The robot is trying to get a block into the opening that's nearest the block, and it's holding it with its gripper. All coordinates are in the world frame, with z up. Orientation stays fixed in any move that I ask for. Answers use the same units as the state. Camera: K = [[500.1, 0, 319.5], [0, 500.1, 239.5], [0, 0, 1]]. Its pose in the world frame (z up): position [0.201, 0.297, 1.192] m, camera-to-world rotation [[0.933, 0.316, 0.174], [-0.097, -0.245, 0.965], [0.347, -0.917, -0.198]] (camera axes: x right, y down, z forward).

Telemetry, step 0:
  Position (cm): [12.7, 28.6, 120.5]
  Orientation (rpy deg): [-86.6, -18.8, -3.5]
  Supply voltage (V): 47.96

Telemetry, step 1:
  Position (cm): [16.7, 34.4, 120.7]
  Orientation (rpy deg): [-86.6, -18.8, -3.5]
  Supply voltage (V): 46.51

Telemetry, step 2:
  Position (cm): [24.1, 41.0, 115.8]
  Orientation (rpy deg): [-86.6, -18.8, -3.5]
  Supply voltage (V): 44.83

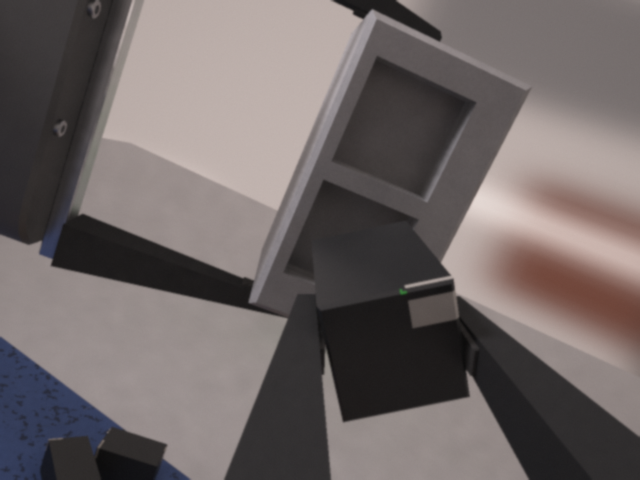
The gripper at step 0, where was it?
[12.7, 28.6, 120.5]
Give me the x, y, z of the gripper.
[24.1, 41.0, 115.8]
